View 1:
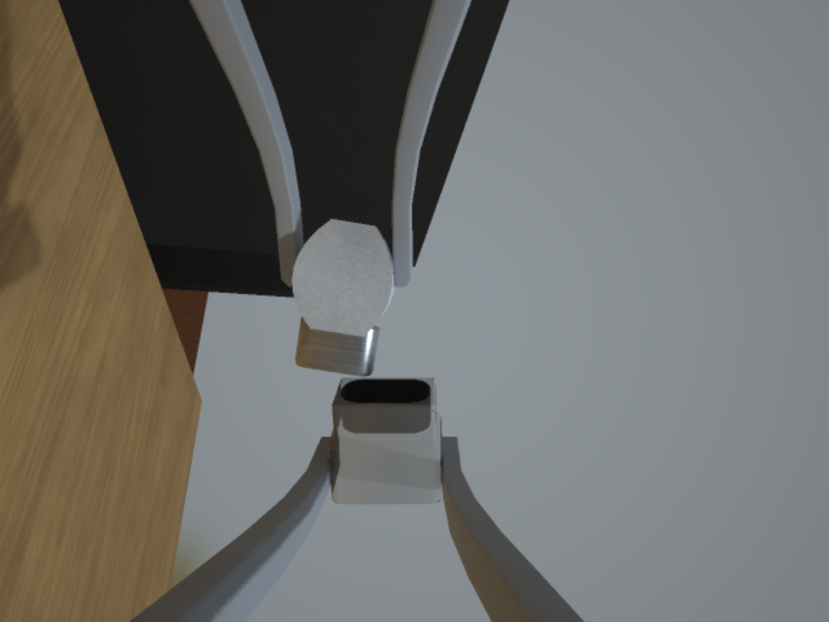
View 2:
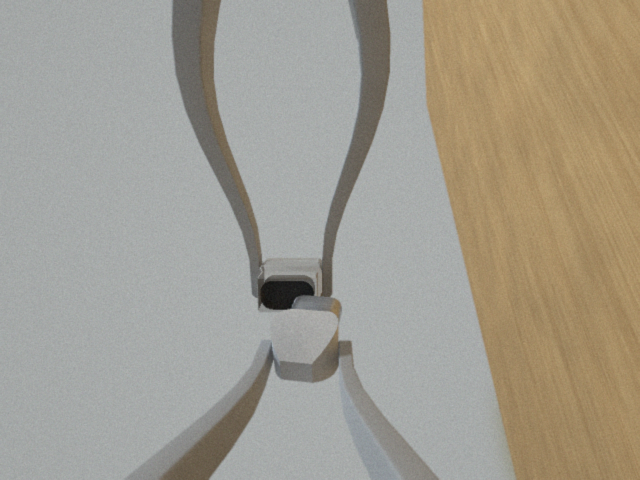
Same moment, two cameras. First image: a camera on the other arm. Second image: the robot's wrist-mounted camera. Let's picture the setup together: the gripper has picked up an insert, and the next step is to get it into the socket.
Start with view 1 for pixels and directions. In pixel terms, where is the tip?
(334, 368)
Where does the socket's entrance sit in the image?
(386, 390)
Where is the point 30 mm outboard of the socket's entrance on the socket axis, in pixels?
(382, 262)
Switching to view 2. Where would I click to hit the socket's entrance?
(287, 295)
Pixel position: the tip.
(318, 306)
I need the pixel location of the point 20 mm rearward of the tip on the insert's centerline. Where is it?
(306, 341)
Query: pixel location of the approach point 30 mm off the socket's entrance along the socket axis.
(275, 328)
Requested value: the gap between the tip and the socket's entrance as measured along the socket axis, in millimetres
4
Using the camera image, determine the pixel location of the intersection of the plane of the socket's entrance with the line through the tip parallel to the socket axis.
(318, 301)
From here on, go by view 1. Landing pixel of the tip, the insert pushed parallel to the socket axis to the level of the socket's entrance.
(335, 385)
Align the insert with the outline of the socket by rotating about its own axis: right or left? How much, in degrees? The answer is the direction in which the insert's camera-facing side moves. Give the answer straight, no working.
0°
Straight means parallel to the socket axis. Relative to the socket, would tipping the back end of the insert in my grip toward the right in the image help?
No
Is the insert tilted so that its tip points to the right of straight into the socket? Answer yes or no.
no
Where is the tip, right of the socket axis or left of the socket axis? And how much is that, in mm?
12 mm left
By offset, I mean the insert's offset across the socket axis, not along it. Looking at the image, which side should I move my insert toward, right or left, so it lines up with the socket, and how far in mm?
Right, 12 mm
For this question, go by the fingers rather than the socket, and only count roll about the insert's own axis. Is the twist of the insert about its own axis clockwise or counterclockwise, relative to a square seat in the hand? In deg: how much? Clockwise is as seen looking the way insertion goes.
1° counterclockwise
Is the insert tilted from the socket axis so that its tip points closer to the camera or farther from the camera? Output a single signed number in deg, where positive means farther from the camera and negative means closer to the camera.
-13
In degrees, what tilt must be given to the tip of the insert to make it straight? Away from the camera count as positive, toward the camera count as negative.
+13°
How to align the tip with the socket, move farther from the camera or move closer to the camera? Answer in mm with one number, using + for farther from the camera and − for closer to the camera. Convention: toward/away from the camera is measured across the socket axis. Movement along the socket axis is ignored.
-4
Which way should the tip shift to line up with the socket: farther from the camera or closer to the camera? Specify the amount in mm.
4 mm closer
